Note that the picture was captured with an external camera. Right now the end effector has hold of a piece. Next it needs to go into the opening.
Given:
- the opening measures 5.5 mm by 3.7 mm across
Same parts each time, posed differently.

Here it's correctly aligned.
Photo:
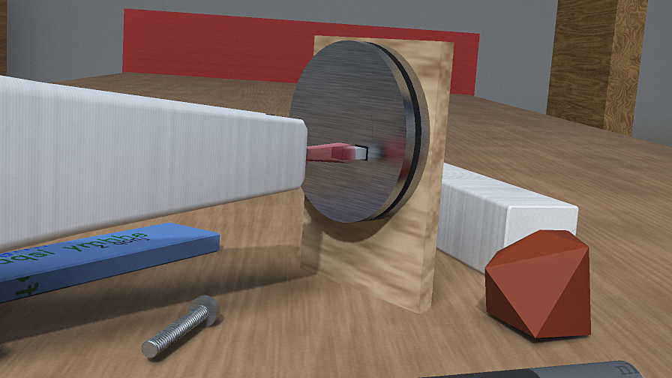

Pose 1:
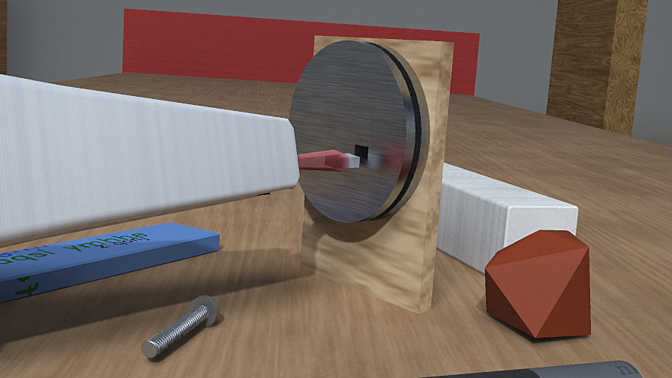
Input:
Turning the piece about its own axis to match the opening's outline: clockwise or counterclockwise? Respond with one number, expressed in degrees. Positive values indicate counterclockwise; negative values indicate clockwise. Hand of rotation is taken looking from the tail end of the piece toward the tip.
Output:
5
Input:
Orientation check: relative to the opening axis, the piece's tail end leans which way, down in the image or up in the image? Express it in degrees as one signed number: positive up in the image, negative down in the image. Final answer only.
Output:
0
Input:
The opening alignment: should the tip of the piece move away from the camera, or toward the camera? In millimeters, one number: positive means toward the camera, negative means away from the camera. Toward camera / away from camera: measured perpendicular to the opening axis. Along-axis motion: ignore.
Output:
1
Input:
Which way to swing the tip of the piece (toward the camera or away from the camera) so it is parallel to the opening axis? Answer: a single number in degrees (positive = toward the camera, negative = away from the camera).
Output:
0
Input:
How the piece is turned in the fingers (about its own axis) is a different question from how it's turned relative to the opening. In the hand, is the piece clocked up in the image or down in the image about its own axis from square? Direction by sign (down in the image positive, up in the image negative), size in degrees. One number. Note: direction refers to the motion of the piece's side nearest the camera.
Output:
23
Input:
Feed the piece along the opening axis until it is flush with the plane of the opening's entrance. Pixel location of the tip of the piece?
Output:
(358, 160)
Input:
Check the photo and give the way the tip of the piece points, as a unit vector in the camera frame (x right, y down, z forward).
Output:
[0.77, -0.05, 0.64]

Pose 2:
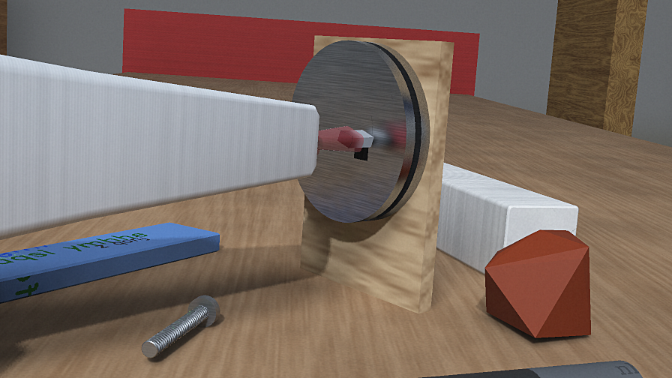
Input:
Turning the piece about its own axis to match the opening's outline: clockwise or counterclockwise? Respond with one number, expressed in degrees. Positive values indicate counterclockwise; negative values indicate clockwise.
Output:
18
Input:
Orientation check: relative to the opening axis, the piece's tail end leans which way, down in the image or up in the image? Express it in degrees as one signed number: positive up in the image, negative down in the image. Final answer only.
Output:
-1
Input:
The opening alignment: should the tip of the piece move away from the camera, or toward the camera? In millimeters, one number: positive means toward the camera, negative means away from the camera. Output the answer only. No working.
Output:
-3
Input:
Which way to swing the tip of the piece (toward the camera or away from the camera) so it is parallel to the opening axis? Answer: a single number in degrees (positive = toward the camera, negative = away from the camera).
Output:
3
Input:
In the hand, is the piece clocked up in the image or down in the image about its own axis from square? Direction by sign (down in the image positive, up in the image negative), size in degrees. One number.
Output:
18
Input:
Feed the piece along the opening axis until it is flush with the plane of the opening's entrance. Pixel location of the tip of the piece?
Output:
(368, 138)
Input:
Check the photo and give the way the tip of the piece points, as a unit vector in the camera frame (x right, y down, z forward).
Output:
[0.73, -0.07, 0.68]

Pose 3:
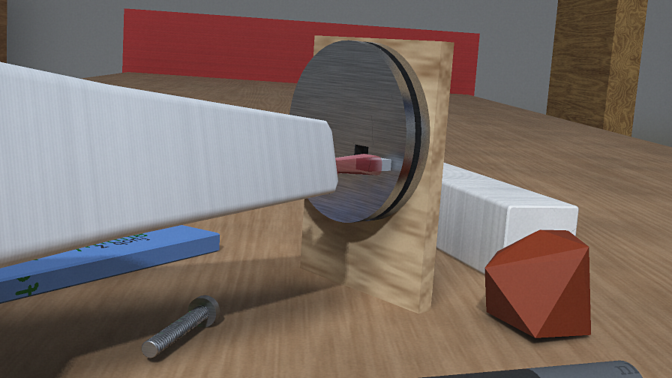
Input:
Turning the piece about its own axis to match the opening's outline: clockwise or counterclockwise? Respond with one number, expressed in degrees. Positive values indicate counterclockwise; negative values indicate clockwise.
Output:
-1
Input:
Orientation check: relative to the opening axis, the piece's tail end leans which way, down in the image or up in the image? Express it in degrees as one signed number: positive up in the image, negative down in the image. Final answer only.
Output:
0
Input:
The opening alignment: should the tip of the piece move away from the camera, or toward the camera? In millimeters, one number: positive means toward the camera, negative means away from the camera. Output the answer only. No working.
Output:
-10
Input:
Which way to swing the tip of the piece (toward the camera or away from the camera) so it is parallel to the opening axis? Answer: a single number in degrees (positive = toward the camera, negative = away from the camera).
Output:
4
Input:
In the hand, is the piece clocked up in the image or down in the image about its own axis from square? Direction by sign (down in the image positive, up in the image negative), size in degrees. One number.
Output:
16
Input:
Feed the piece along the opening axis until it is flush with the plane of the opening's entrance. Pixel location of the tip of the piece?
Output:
(385, 164)
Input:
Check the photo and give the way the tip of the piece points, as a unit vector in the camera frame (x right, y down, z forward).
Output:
[0.73, -0.05, 0.68]

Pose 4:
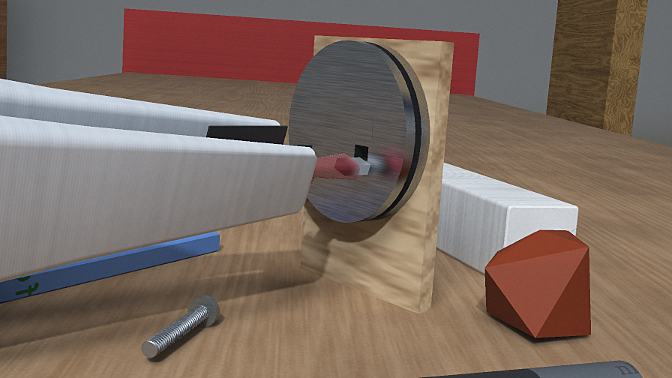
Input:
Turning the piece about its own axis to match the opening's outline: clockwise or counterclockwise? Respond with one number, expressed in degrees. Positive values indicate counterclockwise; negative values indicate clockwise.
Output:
18
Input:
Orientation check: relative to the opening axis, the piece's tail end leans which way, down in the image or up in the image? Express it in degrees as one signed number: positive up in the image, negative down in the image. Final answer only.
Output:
0
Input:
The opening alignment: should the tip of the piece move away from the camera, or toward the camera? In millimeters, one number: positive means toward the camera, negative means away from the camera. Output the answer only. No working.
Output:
-1
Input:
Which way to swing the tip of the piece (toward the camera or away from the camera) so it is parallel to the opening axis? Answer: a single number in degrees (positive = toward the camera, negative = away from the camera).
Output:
1
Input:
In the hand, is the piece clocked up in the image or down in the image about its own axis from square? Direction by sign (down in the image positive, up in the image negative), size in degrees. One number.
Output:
0
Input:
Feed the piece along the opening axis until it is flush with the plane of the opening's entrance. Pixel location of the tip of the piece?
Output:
(364, 165)
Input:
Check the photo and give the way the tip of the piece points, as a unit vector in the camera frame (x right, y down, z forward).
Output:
[0.75, -0.05, 0.66]

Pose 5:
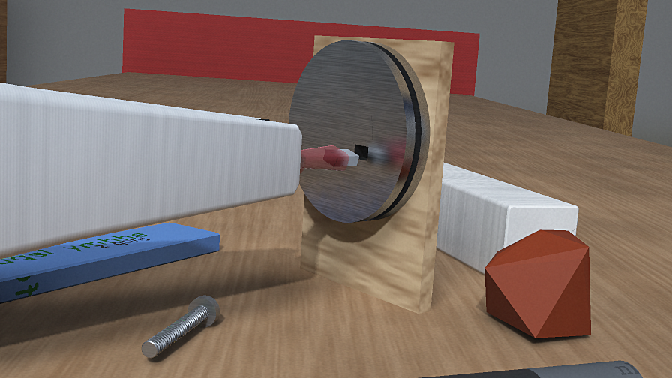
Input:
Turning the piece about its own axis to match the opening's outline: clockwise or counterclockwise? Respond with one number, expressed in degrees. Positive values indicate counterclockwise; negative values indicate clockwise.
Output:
16
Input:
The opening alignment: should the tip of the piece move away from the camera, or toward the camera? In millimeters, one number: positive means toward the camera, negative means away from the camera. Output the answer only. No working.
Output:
0
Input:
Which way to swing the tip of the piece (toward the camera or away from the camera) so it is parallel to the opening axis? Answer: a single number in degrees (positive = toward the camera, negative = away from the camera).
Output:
3
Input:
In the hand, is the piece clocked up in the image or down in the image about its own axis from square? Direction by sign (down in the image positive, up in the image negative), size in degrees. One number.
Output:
16
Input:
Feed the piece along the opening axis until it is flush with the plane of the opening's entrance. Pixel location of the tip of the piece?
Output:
(360, 157)
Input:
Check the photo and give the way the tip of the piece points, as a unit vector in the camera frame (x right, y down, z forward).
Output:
[0.74, -0.05, 0.67]
